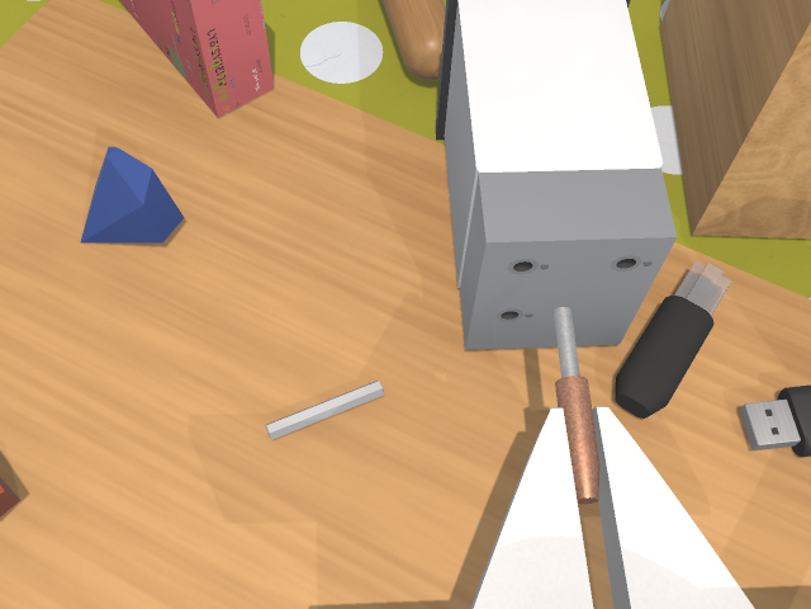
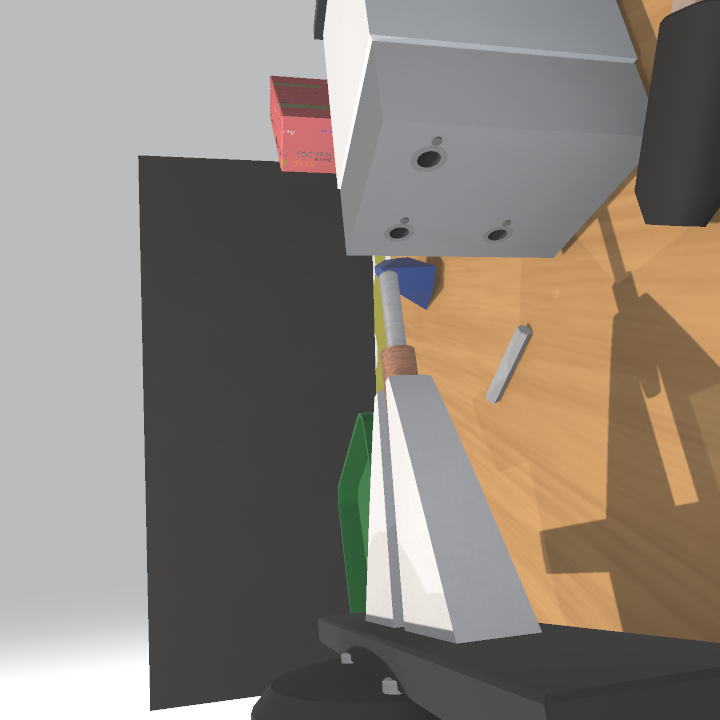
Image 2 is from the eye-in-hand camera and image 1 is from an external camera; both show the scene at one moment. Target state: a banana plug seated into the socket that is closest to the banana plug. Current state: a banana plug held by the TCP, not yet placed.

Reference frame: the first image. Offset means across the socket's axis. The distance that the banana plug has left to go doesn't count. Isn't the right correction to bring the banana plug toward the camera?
No
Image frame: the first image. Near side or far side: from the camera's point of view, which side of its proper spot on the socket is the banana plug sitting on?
Near side
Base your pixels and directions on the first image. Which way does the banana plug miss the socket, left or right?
right
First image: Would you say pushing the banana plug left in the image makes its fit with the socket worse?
No
